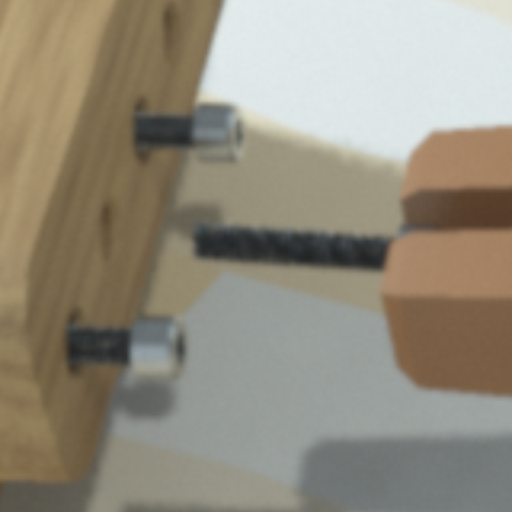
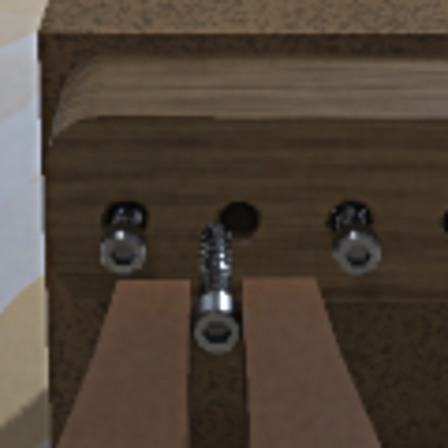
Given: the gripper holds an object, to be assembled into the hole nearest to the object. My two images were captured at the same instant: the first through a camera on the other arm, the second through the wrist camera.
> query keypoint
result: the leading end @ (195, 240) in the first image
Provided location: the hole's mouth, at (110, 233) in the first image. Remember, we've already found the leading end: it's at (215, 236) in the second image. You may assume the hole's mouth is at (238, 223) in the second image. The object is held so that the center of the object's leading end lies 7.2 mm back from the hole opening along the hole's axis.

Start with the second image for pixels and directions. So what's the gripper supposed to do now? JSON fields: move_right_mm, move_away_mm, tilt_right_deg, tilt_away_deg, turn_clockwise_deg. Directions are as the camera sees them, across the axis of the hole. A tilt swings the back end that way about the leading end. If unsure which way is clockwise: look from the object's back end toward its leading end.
{"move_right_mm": 2.5, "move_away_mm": 2.0, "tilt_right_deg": 0, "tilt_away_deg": -3, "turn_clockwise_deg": 0}

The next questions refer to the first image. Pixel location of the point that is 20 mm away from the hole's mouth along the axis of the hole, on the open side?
(376, 242)

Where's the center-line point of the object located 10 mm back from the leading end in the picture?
(331, 250)

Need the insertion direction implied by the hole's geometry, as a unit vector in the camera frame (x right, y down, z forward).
[-1.00, -0.04, 0.02]

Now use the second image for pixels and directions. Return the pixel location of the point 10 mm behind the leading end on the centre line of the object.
(216, 287)

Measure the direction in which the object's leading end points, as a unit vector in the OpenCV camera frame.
[0.01, -0.35, 0.94]

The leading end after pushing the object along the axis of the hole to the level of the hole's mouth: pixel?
(214, 206)

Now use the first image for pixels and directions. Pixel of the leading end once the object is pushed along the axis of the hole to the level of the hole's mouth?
(98, 237)
